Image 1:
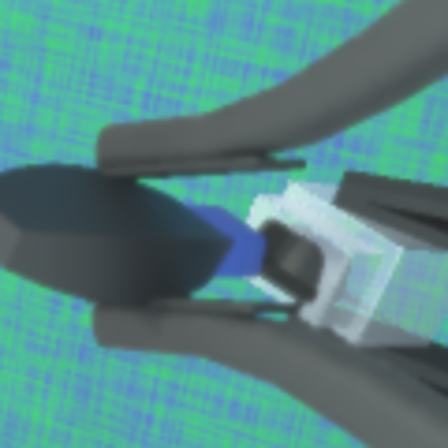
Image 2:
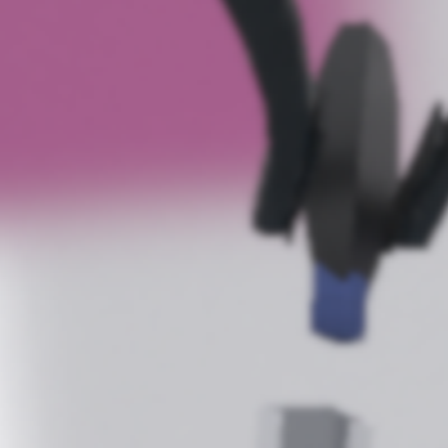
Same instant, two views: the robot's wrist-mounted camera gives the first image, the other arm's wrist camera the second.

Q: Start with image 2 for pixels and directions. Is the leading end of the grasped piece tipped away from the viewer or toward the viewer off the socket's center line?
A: away
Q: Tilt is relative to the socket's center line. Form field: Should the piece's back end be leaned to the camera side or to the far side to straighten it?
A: The back end should be leaned 2° to the far side.
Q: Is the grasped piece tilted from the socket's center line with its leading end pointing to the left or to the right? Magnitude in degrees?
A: 1 degree right
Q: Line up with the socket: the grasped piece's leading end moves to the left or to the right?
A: left
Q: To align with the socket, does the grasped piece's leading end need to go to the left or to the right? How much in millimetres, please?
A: 1.7 mm left
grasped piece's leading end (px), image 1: (235, 239)
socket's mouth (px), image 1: (285, 259)
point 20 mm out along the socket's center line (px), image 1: (171, 251)
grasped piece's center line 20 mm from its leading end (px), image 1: (117, 234)
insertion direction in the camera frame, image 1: [0.70, 0.01, 0.71]
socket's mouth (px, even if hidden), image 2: (318, 413)
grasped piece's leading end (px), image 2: (338, 338)
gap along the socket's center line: 9.0 mm
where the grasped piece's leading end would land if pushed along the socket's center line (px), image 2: (332, 414)
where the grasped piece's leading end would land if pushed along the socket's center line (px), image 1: (284, 242)
